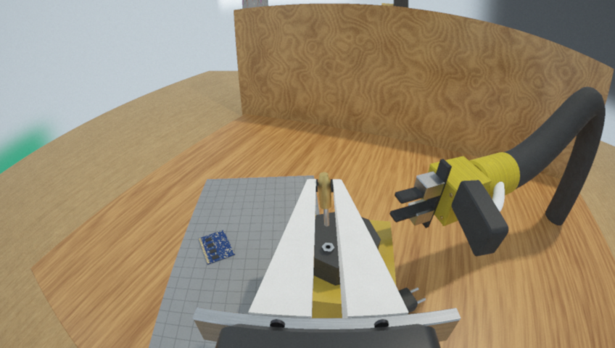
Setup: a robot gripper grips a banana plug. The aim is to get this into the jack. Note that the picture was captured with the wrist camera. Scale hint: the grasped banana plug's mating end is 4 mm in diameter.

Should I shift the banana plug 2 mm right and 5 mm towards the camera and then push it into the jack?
Not yet. That move goes the wrong way. Swing the banana plug's rear end 6° right and 8° towards the camera, pivoting on its bottom. Shift the banana plug 2 mm right and 5 mm away from the camera. Then slide it straight in.
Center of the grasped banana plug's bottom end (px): [326, 225]
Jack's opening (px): [328, 246]
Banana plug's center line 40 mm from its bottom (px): [324, 180]
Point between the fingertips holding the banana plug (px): [324, 181]
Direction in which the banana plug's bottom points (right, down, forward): [0.10, 0.91, 0.40]
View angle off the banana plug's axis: 54°
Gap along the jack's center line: 31 mm
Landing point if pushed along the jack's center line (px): [325, 250]
